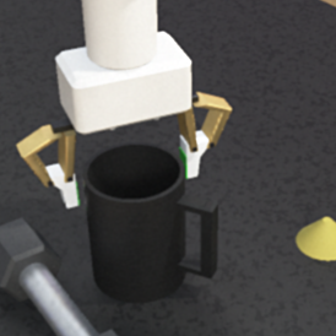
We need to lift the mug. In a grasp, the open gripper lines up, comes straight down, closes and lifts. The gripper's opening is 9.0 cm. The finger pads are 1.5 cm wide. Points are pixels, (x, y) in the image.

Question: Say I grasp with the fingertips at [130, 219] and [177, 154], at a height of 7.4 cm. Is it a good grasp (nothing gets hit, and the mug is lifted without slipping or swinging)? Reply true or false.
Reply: false
